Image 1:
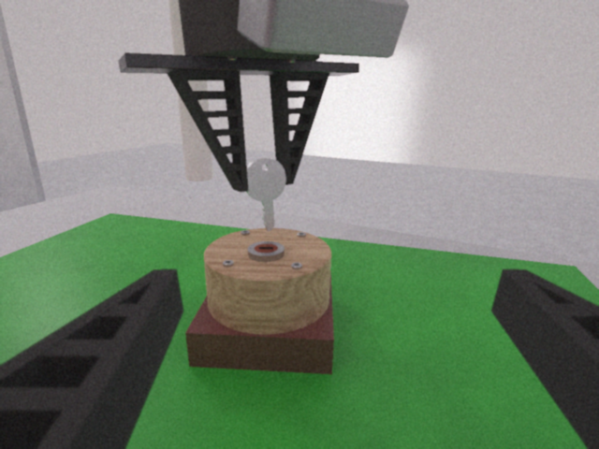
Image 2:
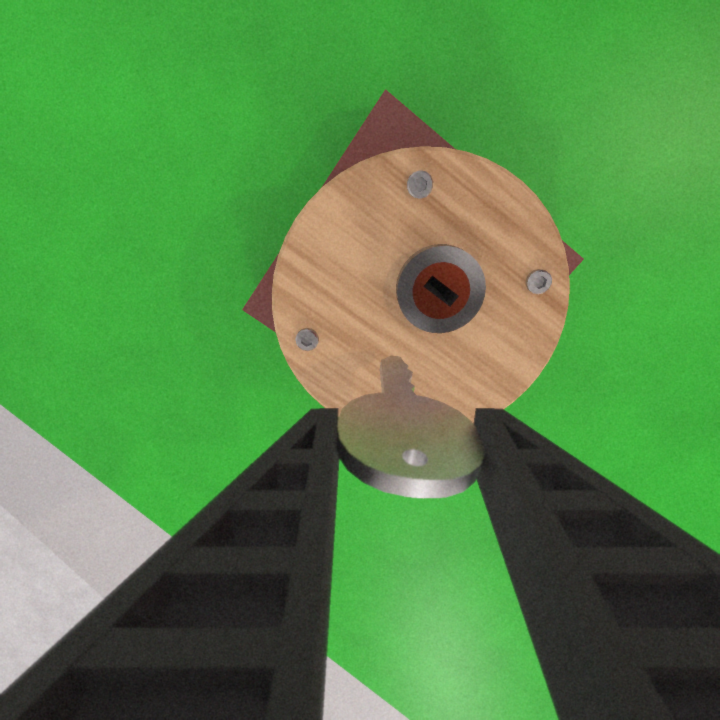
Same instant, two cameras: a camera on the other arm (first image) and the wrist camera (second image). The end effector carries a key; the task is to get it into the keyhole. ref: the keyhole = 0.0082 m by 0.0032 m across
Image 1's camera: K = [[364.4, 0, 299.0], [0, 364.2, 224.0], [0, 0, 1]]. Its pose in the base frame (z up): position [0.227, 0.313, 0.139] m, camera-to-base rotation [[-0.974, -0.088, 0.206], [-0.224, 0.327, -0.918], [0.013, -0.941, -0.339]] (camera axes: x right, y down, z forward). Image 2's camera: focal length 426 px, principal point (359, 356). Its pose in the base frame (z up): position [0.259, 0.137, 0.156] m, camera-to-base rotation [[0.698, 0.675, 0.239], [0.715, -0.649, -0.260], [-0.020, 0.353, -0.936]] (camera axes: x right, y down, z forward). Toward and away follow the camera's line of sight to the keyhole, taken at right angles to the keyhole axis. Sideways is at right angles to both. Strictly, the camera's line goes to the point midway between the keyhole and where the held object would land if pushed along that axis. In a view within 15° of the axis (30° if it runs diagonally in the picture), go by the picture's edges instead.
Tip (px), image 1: (268, 230)
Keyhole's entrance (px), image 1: (266, 248)
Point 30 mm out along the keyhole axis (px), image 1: (265, 196)
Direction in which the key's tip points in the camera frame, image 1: [0.05, 0.96, 0.29]
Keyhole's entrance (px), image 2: (441, 291)
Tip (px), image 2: (395, 360)
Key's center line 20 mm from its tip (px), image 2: (402, 404)
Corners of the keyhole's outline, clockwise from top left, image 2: (432, 275), (459, 296), (450, 306), (423, 286)
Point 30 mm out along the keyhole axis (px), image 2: (469, 329)
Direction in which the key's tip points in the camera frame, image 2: [0.00, -0.42, 0.91]
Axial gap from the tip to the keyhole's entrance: 3.1 mm
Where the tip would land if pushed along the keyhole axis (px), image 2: (394, 356)
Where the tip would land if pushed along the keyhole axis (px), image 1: (268, 235)
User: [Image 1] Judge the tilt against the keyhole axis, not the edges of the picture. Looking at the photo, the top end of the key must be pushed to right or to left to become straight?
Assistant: right
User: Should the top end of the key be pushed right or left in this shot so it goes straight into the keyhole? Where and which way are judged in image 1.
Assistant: Right.
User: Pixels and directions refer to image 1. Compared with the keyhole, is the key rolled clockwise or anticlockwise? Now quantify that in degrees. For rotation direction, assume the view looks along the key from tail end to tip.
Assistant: Anticlockwise, 30°
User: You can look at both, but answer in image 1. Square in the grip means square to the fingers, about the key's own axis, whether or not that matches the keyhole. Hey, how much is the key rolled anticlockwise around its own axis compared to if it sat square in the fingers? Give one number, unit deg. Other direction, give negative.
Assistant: -7
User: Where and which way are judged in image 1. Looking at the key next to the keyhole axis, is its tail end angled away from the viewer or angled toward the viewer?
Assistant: Away
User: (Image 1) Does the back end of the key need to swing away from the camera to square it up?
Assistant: No
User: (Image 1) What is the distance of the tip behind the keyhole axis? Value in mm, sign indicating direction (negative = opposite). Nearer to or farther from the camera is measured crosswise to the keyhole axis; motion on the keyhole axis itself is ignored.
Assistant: 19.2
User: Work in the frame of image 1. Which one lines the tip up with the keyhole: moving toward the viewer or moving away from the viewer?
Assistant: Toward
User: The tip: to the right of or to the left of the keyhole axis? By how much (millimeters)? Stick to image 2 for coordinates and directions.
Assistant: Left, 15.8 mm
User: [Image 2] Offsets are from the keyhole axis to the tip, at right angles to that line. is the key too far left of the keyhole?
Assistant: yes
